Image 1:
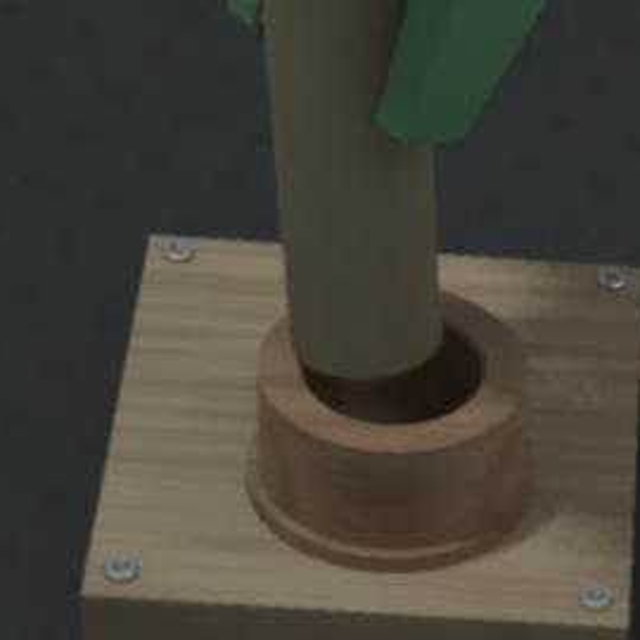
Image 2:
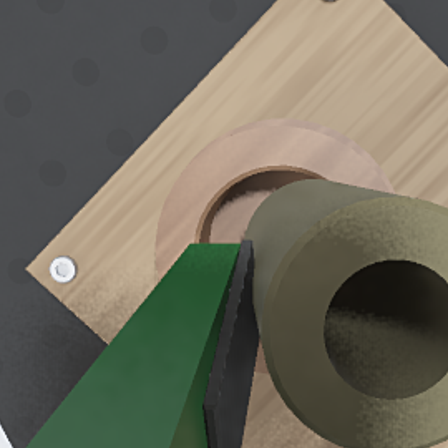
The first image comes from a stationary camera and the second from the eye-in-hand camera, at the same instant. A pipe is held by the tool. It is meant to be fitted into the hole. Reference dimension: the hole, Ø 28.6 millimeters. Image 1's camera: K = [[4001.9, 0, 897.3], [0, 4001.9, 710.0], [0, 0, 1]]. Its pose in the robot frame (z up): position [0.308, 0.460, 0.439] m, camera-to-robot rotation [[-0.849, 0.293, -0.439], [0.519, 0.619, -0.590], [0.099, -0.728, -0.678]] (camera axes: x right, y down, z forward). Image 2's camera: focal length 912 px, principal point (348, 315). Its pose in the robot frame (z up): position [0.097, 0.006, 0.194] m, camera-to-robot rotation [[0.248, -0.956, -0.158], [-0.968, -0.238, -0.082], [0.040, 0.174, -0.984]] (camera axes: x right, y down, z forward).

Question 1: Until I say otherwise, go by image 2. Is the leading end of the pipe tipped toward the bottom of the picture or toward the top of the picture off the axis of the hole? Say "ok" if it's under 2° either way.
ok
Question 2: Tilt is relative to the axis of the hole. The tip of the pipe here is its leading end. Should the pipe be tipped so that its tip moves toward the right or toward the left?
Its tip should move toward the right.
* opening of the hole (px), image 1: (393, 366)
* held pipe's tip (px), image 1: (366, 335)
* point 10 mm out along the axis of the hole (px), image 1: (393, 316)
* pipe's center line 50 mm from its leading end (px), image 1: (347, 62)
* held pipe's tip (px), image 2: (314, 250)
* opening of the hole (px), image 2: (281, 253)
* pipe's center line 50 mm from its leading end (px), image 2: (357, 293)
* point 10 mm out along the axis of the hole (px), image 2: (279, 260)
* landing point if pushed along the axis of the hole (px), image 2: (314, 249)
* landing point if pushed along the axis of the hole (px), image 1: (365, 350)
